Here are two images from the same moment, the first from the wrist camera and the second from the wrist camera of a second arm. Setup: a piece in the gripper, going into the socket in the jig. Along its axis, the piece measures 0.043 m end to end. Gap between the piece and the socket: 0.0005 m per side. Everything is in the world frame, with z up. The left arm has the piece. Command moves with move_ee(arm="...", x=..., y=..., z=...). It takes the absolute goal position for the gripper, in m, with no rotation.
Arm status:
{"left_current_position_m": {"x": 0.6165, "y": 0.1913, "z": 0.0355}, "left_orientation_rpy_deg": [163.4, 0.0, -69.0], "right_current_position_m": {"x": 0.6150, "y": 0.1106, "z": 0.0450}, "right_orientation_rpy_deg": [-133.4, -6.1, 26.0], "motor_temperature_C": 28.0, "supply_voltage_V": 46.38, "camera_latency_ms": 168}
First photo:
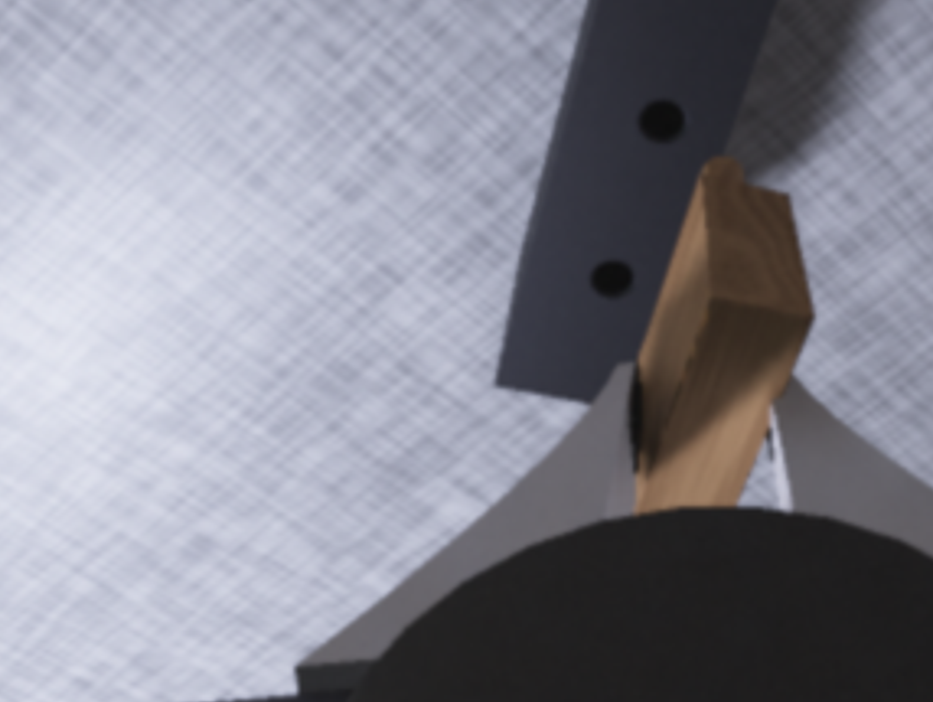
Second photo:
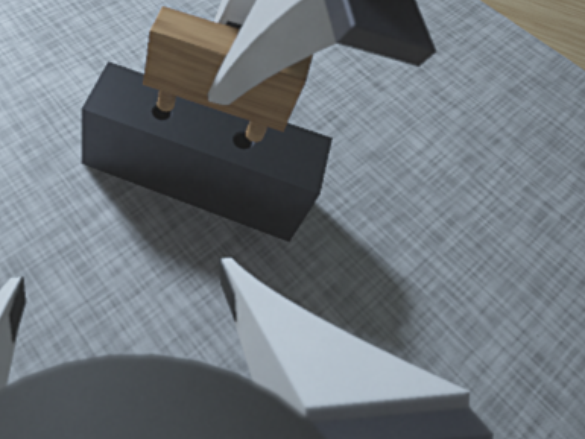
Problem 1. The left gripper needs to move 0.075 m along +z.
move_ee(arm="left", x=0.6165, y=0.1913, z=0.1105)
